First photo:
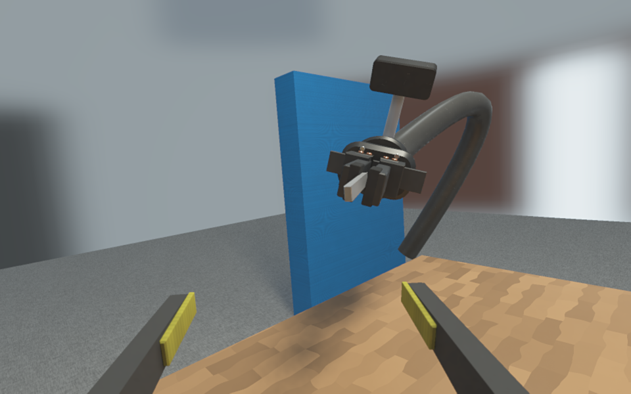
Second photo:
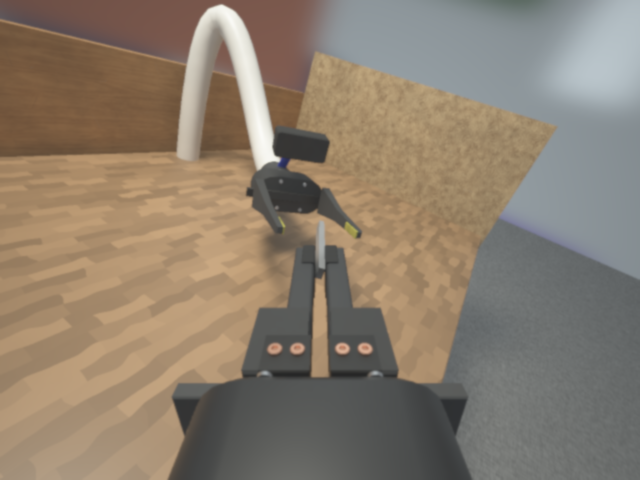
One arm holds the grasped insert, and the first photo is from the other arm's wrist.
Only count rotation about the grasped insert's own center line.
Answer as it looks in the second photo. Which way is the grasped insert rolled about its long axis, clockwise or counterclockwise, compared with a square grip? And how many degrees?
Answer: 17° clockwise
